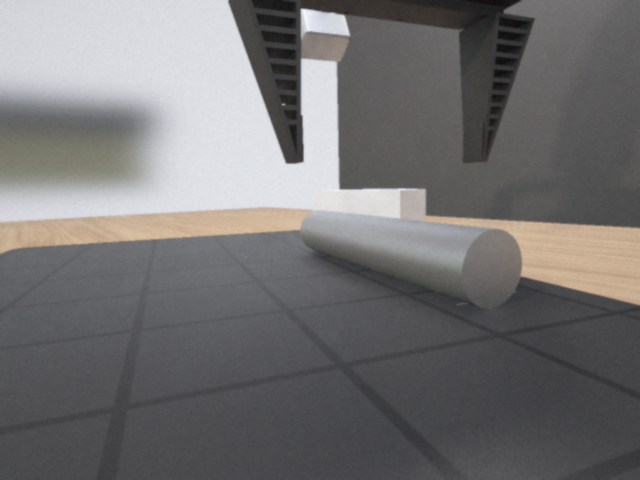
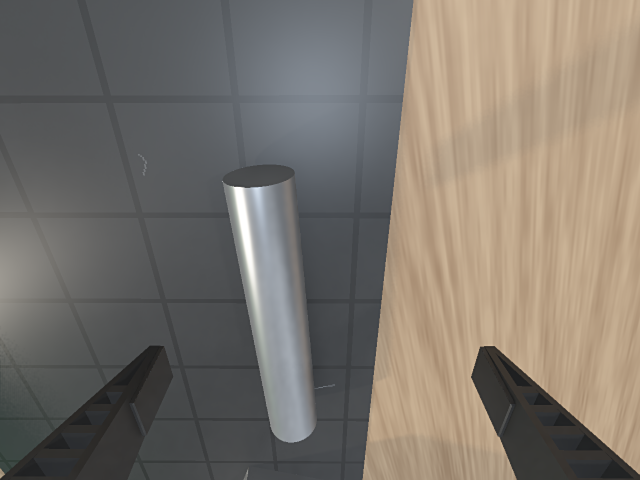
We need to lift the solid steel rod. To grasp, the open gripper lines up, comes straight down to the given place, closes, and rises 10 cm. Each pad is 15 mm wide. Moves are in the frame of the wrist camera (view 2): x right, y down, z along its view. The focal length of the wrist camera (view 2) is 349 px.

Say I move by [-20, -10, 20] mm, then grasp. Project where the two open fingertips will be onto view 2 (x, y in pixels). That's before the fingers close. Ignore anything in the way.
[142, 320] and [404, 320]

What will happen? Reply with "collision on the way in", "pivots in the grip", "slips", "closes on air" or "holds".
closes on air
